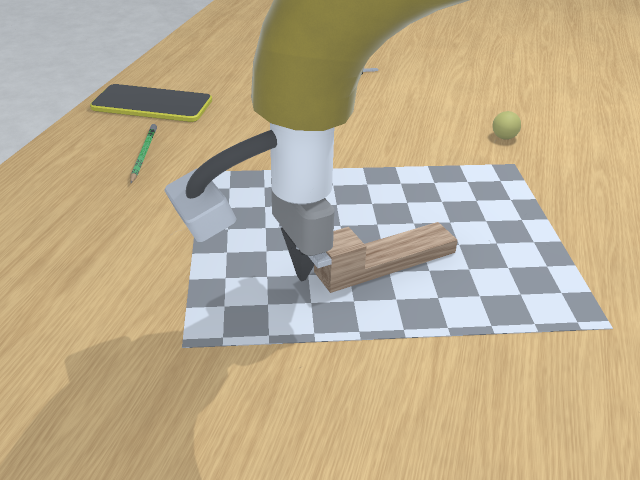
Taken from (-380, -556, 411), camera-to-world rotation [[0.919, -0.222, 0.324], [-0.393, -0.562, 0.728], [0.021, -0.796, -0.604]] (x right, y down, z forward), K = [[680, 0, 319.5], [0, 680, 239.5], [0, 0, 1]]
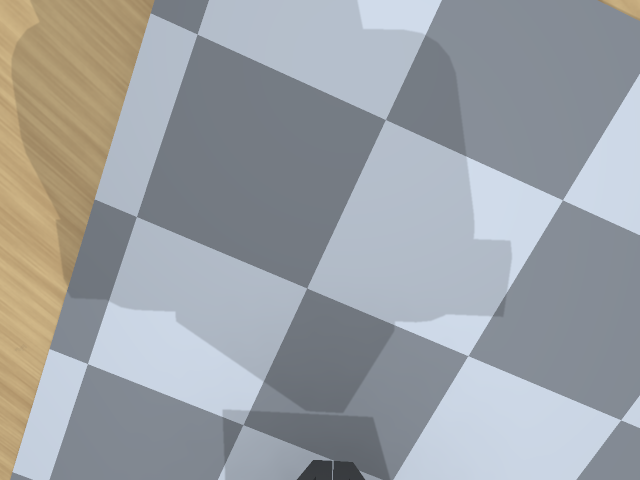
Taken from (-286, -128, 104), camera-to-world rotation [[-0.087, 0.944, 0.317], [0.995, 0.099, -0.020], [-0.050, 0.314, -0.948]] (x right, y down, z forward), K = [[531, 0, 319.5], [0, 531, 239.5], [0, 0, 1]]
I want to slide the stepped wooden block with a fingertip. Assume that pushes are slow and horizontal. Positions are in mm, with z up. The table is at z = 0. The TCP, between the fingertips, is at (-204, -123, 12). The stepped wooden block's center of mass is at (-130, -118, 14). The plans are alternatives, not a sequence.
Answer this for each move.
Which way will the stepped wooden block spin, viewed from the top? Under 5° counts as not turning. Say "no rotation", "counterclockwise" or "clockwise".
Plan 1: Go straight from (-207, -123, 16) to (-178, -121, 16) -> no rotation
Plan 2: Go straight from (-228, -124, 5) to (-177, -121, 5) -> no rotation
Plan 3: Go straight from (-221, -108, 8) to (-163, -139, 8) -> counterclockwise
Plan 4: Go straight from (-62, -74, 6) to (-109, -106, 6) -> clockwise
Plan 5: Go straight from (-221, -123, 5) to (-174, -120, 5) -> no rotation
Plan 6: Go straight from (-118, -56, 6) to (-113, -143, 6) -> clockwise
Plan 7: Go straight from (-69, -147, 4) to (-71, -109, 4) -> counterclockwise
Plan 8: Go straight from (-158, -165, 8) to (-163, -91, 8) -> clockwise
